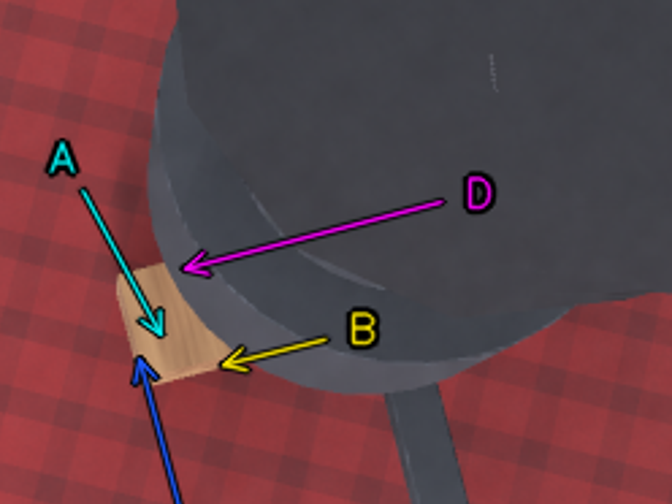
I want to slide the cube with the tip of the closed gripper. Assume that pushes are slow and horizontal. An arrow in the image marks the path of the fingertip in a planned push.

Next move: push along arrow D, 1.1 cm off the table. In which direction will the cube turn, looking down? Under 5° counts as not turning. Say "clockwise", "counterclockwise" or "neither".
counterclockwise
